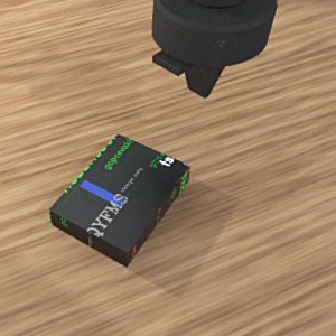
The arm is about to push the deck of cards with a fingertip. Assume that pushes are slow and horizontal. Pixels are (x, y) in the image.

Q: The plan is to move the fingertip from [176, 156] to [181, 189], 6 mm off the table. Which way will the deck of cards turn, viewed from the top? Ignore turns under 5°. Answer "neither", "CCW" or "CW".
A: CW
